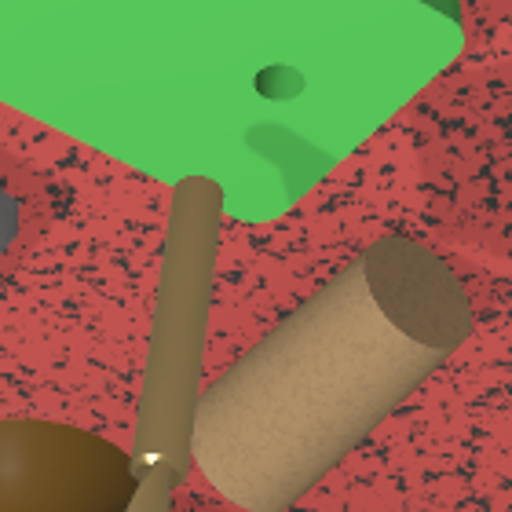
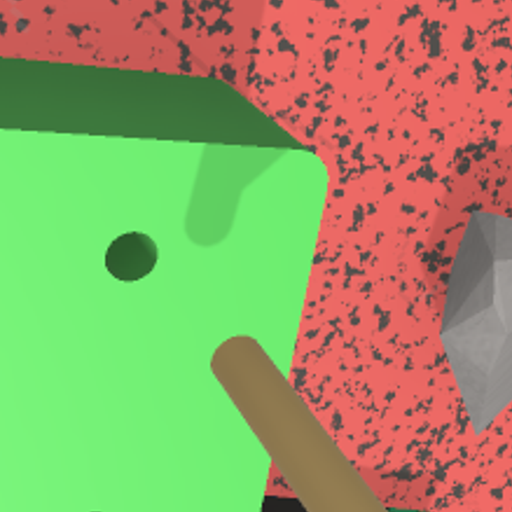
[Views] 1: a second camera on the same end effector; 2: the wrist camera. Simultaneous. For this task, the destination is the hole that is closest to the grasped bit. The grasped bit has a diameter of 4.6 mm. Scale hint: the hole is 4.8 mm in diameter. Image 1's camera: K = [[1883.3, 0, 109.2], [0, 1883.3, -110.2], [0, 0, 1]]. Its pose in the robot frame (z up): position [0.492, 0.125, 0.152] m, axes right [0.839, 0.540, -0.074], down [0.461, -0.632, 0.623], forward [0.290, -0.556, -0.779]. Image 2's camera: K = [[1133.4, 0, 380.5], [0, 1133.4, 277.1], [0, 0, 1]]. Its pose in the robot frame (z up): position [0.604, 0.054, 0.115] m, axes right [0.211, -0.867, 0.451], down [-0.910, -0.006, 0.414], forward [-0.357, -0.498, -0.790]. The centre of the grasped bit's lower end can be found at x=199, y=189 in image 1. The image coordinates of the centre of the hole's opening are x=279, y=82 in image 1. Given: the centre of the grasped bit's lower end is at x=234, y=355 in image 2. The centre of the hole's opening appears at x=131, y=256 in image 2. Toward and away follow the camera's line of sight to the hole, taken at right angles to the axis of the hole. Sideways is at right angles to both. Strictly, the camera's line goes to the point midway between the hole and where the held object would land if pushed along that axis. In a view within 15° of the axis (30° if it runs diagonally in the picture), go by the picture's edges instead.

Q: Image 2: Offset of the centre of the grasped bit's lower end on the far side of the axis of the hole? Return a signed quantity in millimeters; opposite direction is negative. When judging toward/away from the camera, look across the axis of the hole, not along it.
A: +7.4

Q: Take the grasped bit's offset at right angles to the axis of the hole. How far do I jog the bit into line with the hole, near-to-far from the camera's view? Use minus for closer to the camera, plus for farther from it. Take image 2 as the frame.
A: -7.4 mm

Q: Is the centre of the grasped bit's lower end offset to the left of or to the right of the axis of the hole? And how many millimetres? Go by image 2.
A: right, 2.2 mm

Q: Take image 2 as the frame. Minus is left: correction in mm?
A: -2.2 mm

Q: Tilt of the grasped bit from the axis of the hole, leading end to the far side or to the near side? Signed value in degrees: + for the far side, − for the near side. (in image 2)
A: -4

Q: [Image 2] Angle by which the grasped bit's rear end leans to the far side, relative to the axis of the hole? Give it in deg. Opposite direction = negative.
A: +4

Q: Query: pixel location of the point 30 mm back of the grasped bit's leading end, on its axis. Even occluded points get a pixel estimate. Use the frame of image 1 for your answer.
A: x=158, y=472

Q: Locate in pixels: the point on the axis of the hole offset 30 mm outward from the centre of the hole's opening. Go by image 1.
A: x=278, y=340

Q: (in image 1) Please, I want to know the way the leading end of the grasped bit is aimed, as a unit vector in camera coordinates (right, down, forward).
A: [0.14, -0.62, 0.77]

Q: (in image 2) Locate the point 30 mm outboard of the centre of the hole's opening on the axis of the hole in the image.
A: x=253, y=432

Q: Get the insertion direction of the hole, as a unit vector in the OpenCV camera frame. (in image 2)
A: [-0.45, -0.41, 0.79]

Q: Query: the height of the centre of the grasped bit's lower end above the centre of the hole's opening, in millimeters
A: 11.1 mm

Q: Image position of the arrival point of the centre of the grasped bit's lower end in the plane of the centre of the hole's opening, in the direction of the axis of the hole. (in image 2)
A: x=192, y=299

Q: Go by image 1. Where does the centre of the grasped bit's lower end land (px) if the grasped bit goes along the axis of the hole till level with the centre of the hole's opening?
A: x=203, y=102

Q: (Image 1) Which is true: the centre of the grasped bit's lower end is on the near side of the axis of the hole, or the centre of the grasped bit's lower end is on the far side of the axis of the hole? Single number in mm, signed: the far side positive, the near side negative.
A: +2.9

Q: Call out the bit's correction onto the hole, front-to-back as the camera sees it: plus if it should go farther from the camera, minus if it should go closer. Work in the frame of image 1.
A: -2.9 mm
